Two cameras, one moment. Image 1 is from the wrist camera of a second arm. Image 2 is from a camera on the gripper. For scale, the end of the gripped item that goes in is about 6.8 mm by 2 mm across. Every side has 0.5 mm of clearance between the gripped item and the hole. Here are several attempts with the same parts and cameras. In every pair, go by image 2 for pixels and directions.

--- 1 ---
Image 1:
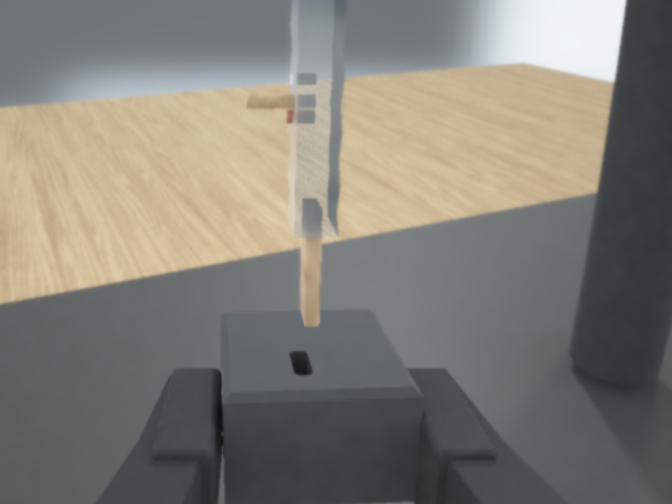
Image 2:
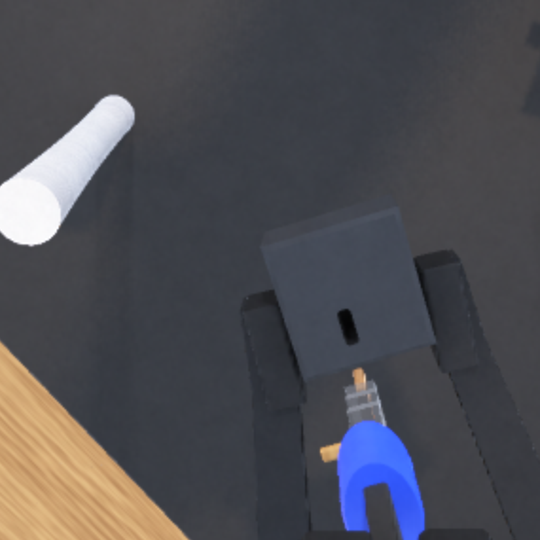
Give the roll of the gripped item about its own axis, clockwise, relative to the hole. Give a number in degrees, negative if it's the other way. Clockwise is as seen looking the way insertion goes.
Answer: 2
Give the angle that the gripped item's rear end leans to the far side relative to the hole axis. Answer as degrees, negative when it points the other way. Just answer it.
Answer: 0
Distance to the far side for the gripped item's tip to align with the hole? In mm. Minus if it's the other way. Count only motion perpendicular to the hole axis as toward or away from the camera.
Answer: -8.5
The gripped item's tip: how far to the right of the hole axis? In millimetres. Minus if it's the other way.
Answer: 0.9
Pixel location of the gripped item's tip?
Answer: [361, 384]
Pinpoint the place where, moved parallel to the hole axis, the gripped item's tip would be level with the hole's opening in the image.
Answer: [358, 365]

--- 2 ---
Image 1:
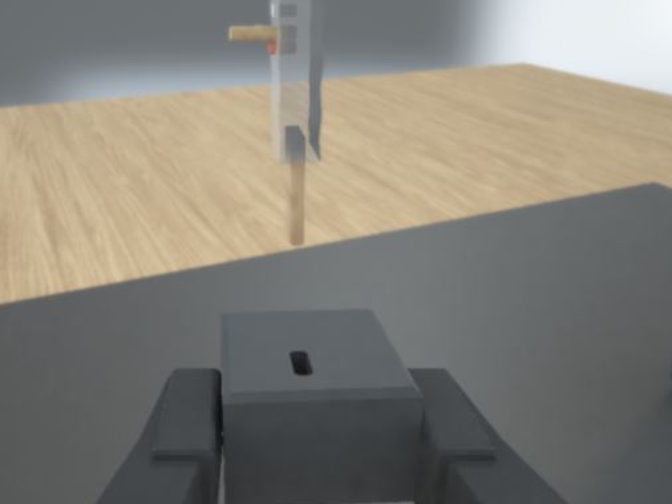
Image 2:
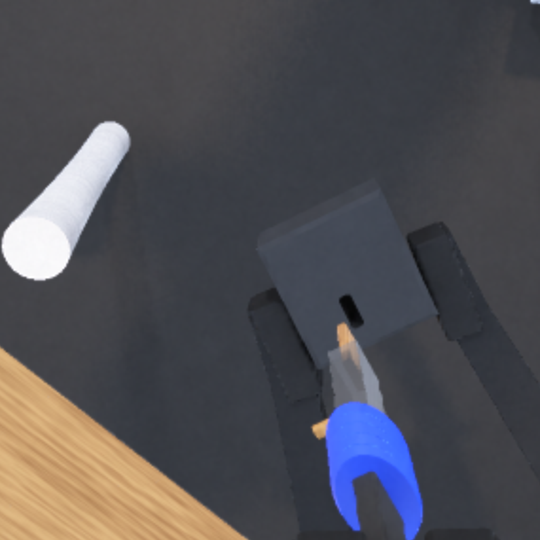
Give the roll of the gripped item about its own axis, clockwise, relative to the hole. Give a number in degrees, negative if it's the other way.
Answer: -2
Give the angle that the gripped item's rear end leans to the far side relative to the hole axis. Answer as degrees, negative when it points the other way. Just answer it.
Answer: 7
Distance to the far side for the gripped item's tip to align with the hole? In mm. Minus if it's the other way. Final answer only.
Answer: 0.5
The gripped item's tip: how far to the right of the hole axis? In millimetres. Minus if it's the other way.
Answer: -1.5
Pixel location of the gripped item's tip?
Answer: [348, 338]
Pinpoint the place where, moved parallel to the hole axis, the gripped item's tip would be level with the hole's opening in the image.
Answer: [343, 310]
